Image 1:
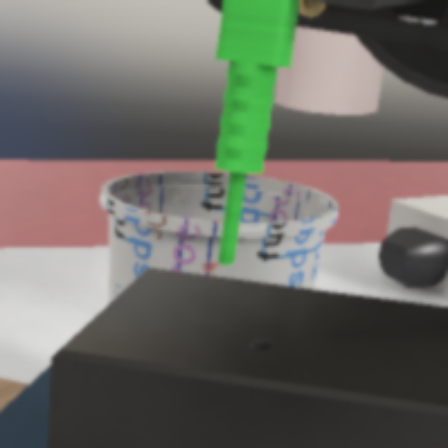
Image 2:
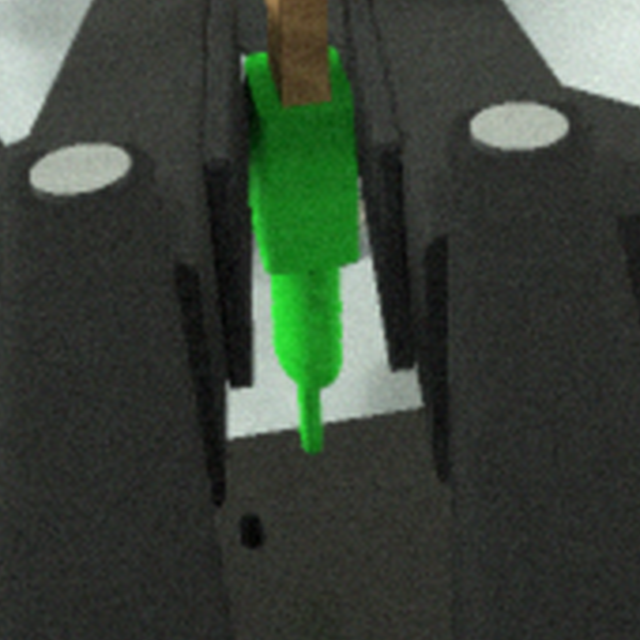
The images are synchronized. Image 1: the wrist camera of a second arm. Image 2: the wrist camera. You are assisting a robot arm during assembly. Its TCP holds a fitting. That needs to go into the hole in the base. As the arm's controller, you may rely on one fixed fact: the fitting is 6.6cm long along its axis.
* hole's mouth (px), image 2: [251, 530]
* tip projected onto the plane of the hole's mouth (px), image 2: [314, 523]
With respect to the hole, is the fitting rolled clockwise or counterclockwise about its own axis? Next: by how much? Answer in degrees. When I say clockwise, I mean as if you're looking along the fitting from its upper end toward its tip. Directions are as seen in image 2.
Hard to tell from this view: somewhere between 14° clockwise and 15° counterclockwise. A closer look or another angle would help.
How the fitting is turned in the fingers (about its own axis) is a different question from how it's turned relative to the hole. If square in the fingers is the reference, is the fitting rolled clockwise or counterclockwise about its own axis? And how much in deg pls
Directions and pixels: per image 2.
Can't tell exactly from this view: probably between 8° clockwise and 21° counterclockwise. A closer look or another angle would help.
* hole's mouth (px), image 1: [261, 344]
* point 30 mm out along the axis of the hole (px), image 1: [293, 66]
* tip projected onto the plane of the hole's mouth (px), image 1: [218, 337]
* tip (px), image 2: [310, 437]
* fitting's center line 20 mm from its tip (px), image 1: [252, 74]
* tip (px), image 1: [225, 263]
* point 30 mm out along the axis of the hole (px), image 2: [233, 212]
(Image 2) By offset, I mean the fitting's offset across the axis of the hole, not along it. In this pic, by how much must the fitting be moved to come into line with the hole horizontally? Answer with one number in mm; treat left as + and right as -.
+5.1 mm
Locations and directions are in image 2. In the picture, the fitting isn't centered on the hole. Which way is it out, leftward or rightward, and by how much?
Rightward, 5.1 mm
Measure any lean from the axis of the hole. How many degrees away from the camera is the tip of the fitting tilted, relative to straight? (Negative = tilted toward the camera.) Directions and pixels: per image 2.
8°
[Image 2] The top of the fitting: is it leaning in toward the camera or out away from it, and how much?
In toward the camera, 8 degrees
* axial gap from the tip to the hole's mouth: 8.7 mm
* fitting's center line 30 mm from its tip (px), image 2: [300, 130]
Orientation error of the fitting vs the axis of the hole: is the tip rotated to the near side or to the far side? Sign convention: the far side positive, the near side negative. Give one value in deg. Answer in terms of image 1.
-7
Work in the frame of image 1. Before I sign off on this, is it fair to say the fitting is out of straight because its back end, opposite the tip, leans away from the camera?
Yes
